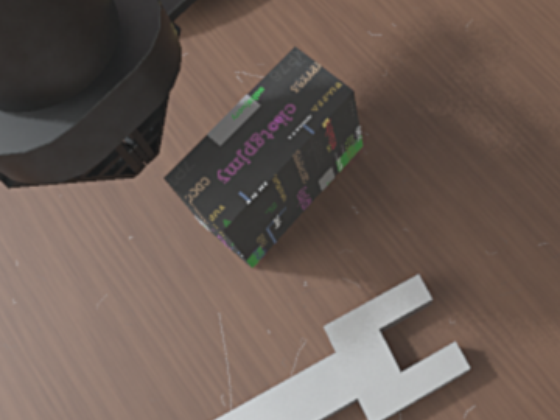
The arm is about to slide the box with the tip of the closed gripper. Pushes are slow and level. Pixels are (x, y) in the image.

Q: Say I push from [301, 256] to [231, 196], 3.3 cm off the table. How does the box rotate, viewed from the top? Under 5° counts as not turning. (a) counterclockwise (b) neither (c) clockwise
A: c
